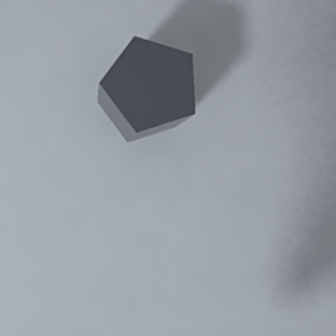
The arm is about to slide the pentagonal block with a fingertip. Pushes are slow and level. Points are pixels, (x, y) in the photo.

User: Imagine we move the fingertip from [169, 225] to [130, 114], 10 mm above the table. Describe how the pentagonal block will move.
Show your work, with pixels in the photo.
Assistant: In the photo, it goes mostly up.
The center of mass is at [145, 93]. Projected to the push's height, it's at [142, 97].
The push's line passes left of the center of mass.
Pushing up, left of the center of mass, turns it clockwise.
Answer: It slides, and turns clockwise by about 25° (seen from above).
